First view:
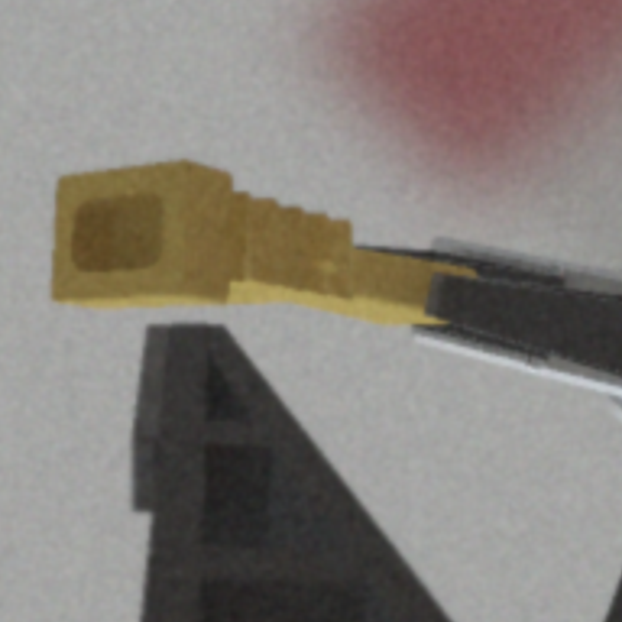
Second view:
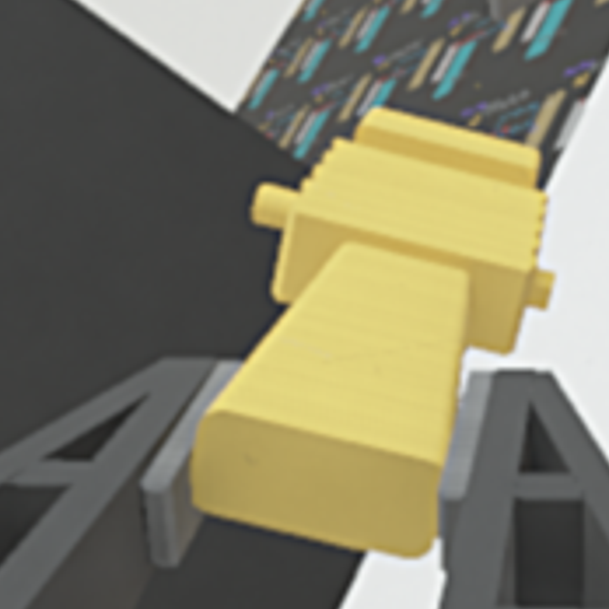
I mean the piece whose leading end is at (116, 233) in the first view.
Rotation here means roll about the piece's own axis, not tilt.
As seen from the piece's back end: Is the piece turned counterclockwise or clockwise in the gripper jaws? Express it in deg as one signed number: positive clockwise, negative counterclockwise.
14
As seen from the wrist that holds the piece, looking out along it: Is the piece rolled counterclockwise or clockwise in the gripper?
clockwise
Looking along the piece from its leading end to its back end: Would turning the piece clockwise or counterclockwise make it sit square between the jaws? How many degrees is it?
14° clockwise
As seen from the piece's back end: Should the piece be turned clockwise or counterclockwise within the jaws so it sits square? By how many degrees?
14° counterclockwise
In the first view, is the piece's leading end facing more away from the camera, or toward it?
toward
